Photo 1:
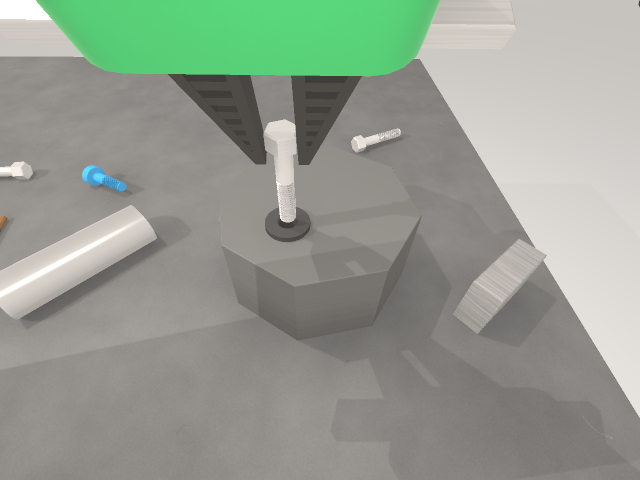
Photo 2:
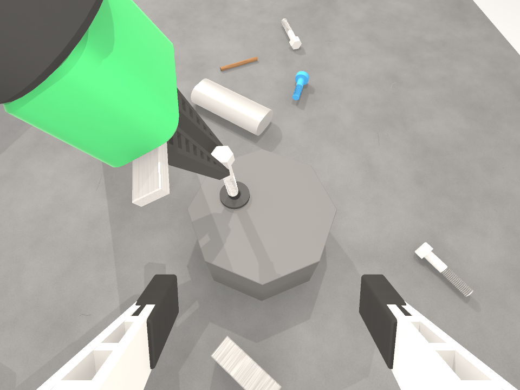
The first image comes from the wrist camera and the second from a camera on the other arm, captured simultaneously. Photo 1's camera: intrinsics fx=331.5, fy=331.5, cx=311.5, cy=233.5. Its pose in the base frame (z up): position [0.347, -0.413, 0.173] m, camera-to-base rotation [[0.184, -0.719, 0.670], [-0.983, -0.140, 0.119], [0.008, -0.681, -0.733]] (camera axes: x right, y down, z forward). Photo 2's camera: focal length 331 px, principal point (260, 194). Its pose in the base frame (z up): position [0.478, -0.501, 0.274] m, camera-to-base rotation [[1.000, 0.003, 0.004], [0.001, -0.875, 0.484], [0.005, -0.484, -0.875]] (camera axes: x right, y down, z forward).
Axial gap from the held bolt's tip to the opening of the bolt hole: 3.9 mm
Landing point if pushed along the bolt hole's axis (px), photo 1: (288, 222)
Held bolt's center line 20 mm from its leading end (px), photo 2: (229, 178)
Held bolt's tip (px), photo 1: (288, 216)
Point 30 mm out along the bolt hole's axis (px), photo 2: (231, 172)
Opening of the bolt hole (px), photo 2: (234, 194)
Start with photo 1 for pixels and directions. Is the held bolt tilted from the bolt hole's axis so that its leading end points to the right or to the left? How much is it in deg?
0 deg
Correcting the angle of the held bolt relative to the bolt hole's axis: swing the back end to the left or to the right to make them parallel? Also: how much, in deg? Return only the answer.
0 deg
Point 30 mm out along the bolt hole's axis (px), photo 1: (284, 172)
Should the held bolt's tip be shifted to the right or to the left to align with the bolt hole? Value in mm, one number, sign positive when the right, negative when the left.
-0.4
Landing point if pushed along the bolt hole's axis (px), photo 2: (233, 194)
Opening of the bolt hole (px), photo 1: (287, 221)
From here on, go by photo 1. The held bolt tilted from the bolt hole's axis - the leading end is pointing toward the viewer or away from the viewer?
Away
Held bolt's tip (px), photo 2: (233, 192)
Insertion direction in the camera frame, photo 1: [-0.01, 0.68, 0.73]
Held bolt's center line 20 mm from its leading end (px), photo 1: (285, 186)
